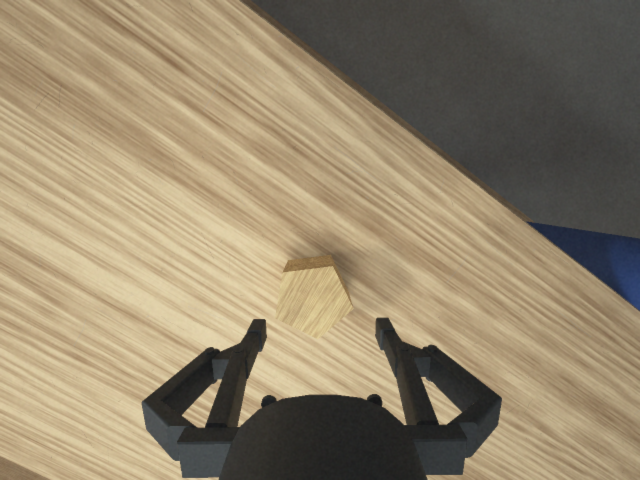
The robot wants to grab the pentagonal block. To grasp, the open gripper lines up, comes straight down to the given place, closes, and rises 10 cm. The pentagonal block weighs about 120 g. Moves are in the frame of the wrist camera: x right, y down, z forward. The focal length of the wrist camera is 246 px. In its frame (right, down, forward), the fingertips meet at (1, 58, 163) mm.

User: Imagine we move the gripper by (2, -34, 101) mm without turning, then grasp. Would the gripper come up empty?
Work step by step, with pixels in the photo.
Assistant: Open fingertips: (289, 263) and (356, 262)
Their height above the table: 24 mm
Way in: a finger hits the pentagonal block at (286, 275).
Answer: Yes.

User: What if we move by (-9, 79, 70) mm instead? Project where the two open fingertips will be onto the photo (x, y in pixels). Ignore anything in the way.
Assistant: (273, 385) and (349, 384)

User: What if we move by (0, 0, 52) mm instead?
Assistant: (279, 307) and (361, 306)
